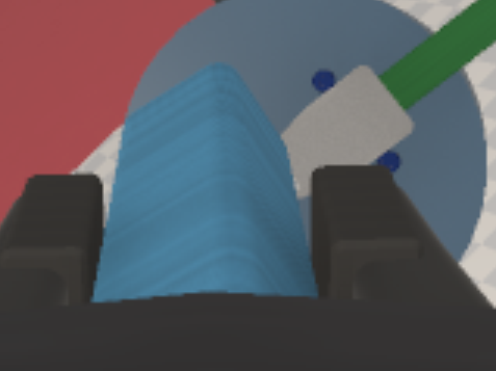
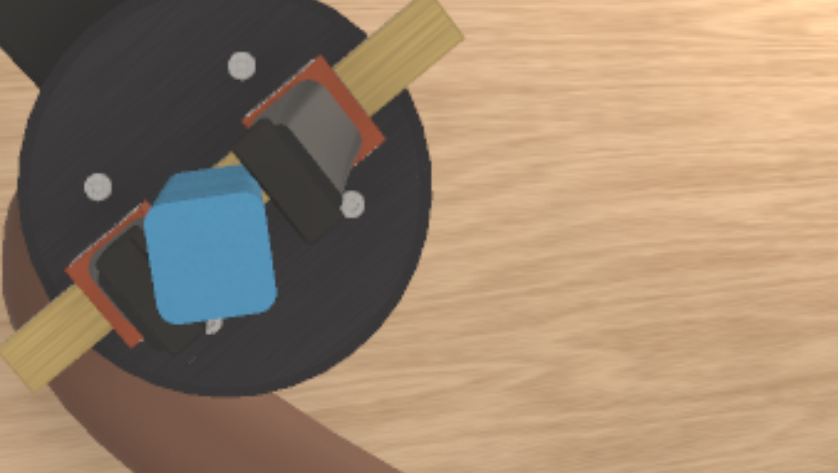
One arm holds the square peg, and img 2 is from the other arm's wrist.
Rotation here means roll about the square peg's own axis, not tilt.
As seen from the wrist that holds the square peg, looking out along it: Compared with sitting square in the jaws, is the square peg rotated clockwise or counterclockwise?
counterclockwise
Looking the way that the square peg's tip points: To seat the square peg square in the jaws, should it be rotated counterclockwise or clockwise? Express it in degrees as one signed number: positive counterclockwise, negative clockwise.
-31
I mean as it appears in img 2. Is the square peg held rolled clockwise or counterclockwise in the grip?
clockwise
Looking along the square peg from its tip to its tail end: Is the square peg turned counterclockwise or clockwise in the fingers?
clockwise
